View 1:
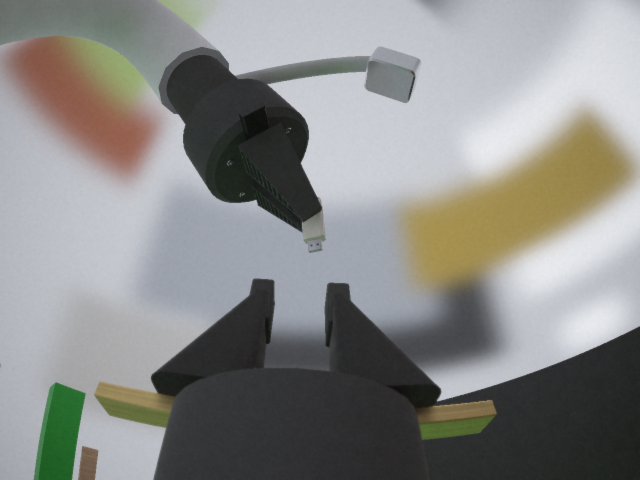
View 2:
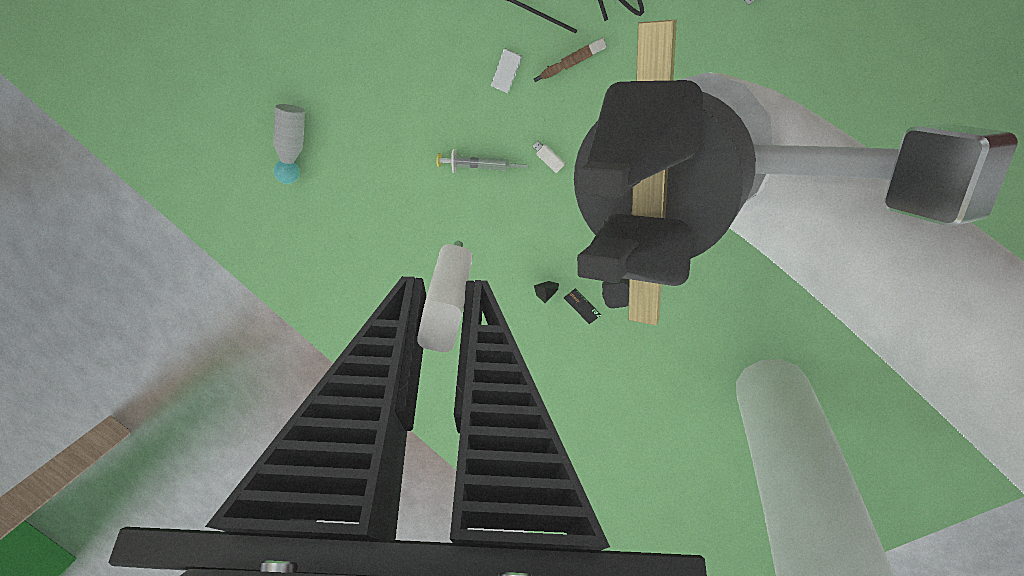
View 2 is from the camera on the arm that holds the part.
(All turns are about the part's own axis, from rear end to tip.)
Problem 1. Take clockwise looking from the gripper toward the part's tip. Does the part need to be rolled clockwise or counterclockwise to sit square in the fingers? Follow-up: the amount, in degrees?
counterclockwise, 12°
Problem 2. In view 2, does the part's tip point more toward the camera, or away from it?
away
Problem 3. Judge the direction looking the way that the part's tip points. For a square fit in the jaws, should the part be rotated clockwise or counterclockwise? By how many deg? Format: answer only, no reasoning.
counterclockwise, 12°
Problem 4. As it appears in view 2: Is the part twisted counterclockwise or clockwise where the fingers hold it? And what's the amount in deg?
clockwise, 12°
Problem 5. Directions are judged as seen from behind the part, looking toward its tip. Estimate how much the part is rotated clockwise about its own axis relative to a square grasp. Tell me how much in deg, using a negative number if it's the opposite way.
12
